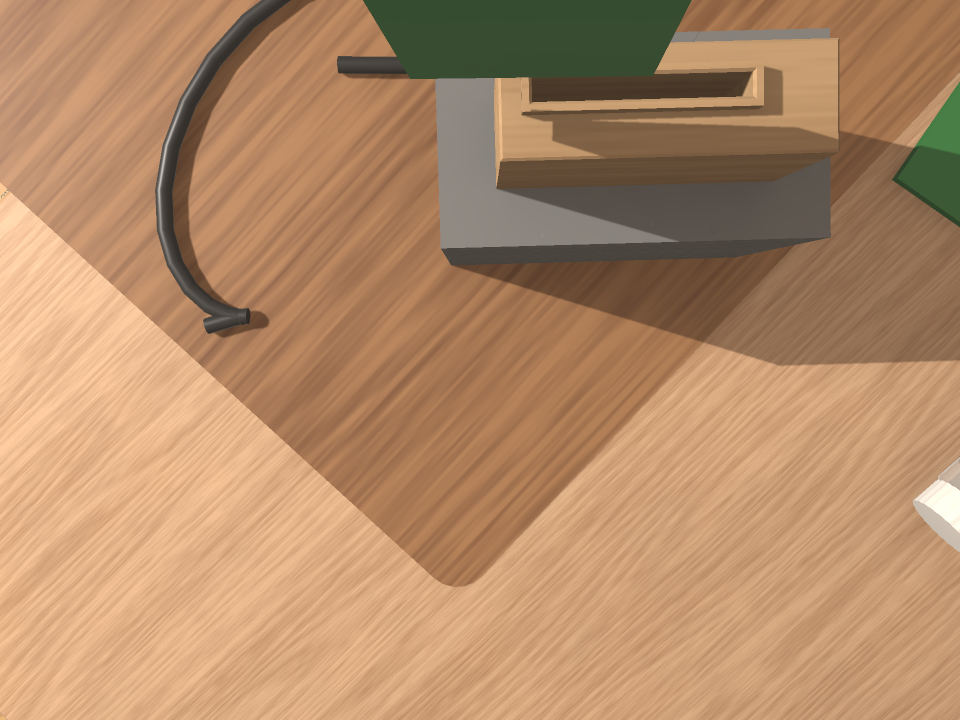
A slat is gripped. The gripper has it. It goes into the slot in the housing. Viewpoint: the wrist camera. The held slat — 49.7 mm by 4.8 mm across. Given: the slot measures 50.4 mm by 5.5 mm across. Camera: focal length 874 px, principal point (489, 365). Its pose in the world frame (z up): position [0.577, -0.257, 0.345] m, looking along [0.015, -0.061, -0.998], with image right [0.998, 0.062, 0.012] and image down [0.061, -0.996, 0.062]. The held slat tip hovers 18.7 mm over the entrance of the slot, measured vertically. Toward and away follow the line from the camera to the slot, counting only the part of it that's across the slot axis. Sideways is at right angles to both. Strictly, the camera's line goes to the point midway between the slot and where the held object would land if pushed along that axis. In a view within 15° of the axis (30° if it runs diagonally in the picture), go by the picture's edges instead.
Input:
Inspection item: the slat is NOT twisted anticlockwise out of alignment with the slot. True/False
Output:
True
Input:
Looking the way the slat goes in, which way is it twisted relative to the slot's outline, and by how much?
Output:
Clockwise, 1.8°
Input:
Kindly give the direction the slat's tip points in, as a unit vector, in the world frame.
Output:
[0.07, 0.02, -1.00]
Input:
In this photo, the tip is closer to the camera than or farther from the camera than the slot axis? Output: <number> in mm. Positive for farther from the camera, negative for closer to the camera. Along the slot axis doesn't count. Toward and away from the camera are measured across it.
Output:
-12
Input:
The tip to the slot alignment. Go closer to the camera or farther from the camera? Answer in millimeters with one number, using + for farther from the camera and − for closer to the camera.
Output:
12
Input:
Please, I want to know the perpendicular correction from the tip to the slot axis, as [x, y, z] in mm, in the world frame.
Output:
[26.5, 2.4, 0.0]
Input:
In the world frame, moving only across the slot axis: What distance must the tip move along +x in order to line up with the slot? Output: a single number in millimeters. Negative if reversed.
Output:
27
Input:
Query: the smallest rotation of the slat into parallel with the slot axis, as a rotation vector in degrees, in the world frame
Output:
[-1, 4, 0]
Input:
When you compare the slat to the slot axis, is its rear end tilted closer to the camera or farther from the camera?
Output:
Closer
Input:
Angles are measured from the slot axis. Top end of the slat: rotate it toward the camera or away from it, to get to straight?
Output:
Away
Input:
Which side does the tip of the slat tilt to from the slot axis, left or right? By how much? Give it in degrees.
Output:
Right, 3.2 deg
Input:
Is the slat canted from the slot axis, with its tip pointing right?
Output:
Yes
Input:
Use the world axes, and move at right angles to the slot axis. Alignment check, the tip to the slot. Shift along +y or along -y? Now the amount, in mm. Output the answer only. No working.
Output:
+y, 2 mm
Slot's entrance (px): (643, 86)
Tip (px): (530, 65)
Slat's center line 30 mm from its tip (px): (528, 19)
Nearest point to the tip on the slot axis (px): (660, 62)
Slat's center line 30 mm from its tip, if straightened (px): (541, 16)
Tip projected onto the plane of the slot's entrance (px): (525, 88)
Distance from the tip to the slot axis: 27 mm
